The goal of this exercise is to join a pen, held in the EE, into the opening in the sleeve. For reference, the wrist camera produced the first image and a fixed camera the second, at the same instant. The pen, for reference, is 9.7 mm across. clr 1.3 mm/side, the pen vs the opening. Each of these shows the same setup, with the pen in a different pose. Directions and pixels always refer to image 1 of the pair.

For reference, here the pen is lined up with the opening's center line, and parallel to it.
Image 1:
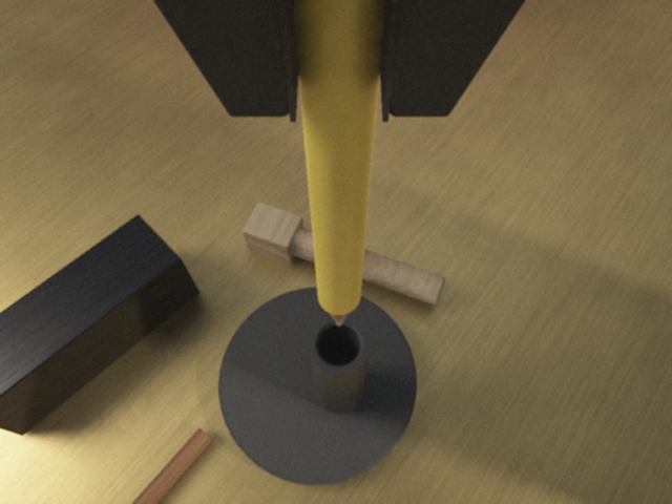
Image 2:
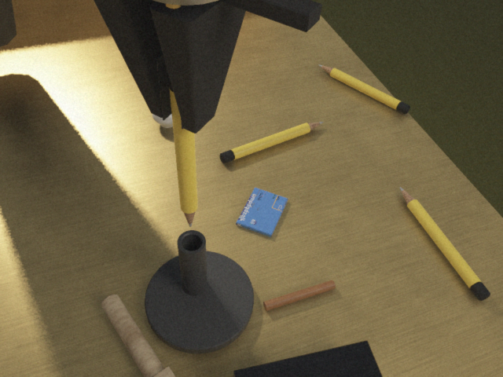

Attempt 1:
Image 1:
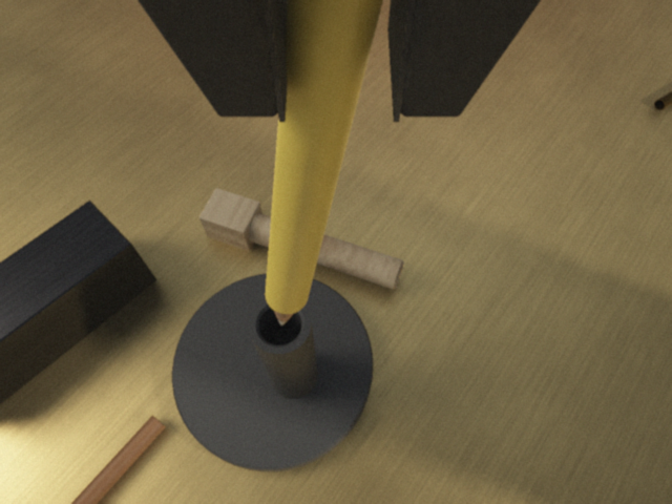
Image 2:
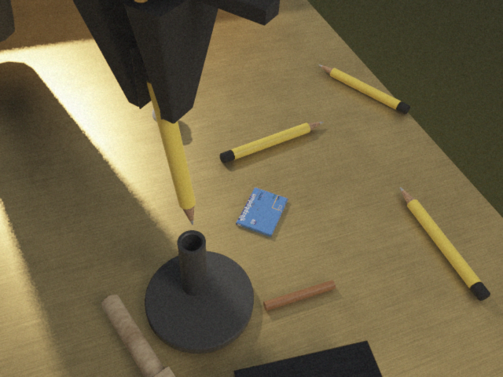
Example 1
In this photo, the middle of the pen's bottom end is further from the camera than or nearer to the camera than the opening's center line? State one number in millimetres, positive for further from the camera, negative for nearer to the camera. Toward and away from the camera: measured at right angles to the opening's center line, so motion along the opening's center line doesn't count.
-4.7
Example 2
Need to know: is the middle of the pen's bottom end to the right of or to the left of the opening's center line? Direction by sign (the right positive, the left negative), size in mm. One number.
+0.5

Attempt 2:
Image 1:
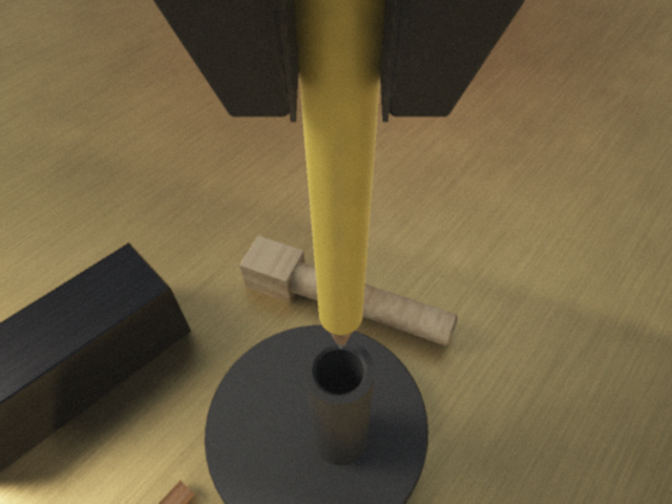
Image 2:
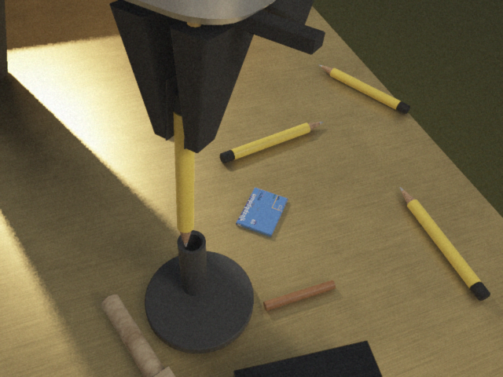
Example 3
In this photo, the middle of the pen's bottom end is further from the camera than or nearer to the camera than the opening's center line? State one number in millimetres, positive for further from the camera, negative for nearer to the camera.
+5.5
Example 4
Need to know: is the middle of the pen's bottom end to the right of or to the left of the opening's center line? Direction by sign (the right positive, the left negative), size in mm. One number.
+0.5
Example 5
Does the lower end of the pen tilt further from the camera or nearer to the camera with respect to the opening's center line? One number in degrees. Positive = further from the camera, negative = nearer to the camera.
+4
